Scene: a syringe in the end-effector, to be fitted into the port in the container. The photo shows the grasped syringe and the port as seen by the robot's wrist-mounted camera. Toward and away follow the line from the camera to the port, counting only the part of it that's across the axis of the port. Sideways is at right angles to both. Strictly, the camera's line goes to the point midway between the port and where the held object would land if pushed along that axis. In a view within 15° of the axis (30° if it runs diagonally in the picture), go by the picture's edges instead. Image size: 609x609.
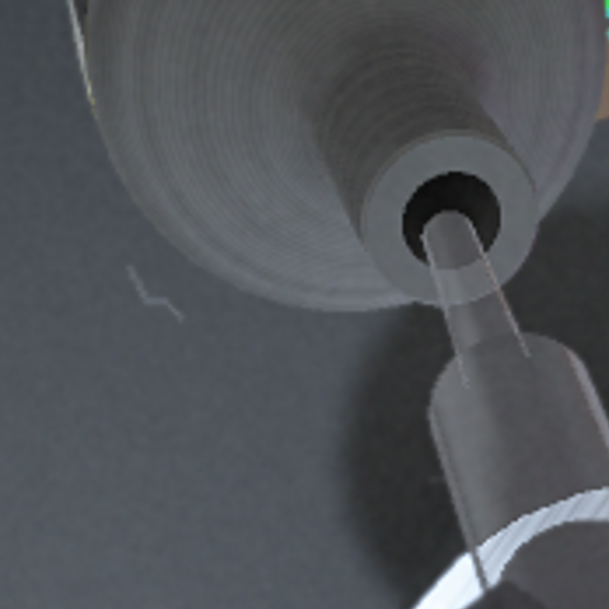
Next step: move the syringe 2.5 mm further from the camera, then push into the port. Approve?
Not yet. Swing the syringe's back end 5° to the right and 4° nearer to the camera, pivoting on its leading end. Then make that move, and guide it straight in.
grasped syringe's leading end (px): x=448, y=235
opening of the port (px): x=451, y=221
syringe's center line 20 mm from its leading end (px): x=499, y=375
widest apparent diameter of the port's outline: 102 px
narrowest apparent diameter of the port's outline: 94 px
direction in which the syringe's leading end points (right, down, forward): [-0.17, -0.64, 0.75]
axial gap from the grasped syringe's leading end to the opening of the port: 7.5 mm
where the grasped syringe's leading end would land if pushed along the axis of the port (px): x=427, y=200
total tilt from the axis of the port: 7°
